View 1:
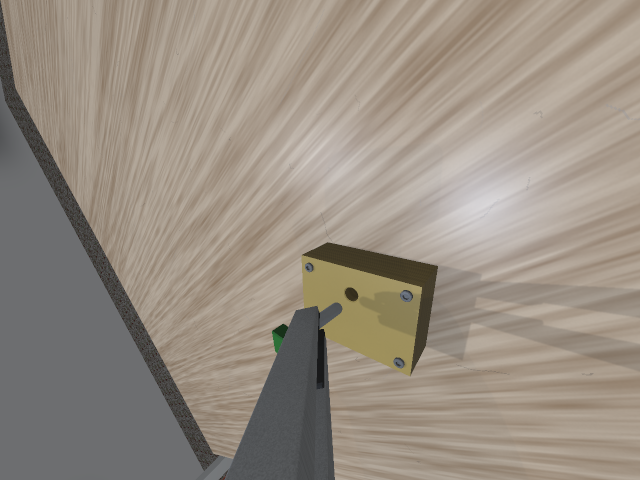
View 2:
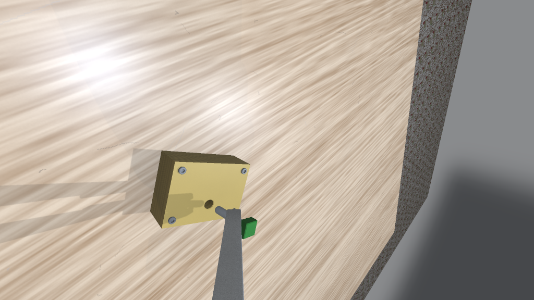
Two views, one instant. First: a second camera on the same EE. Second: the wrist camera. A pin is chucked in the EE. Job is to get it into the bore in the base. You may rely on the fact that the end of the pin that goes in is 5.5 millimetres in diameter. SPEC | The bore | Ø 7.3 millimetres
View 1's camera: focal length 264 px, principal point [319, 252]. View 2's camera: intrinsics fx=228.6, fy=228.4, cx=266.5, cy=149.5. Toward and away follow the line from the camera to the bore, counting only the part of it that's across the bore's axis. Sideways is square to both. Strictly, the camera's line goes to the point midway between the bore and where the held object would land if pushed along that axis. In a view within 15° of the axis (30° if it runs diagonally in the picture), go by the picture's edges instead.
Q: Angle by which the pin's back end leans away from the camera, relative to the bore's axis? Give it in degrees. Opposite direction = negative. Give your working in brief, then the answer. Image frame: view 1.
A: Tip at [340, 305]
10 mm back along its center line: [325, 316]
If it were straight, that would be at [327, 316]
The difference has a component of 2.0 px away from the camera
At about 1.57 px/mm, that's 2.0 / 1.57 = 1.3 mm
Its back end leans asin(1.3 / 10) = 7° that way, so its tip points toward the camera
Answer: +7
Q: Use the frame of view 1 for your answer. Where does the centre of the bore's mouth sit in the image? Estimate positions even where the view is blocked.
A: [351, 294]
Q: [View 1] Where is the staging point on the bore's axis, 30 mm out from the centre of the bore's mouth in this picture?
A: [312, 327]
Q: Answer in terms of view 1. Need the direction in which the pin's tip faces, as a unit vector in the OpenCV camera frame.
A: [0.69, -0.33, 0.64]
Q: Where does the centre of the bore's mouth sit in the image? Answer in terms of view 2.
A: [209, 204]
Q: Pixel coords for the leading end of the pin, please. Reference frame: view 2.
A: [216, 208]
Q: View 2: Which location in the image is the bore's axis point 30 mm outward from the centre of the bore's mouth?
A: [231, 225]
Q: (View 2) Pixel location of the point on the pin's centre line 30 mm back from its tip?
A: [246, 226]
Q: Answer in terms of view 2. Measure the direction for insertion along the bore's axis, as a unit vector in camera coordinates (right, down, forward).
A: [-0.66, -0.28, 0.69]
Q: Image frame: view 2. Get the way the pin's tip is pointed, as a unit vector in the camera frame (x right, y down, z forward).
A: [-0.76, -0.23, 0.60]
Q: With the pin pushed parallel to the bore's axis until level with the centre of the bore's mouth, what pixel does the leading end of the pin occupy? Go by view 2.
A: [209, 202]
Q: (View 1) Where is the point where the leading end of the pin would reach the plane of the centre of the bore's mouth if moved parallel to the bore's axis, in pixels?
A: [350, 297]
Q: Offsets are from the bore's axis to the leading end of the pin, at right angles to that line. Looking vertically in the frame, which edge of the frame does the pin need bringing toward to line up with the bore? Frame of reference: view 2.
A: The bottom edge
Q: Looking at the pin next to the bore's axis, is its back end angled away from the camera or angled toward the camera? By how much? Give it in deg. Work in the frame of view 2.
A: Away, 4°
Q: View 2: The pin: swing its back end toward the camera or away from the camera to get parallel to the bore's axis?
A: Toward
